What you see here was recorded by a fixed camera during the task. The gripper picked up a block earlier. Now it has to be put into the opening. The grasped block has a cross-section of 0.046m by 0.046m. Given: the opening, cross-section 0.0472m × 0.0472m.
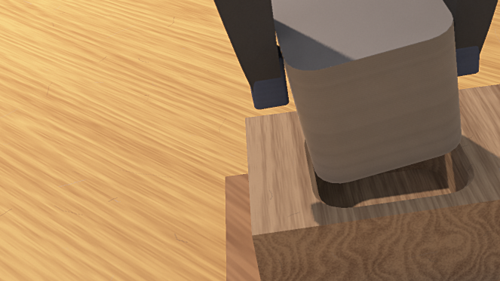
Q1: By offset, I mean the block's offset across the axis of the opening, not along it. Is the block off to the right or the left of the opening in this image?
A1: The left

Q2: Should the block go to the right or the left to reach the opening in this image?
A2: The right

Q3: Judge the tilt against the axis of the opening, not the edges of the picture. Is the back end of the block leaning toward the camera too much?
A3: Yes

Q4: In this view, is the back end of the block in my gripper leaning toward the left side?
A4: Yes

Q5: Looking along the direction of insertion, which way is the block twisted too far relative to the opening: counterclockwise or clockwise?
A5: counterclockwise

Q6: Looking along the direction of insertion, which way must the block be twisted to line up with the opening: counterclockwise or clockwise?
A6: clockwise
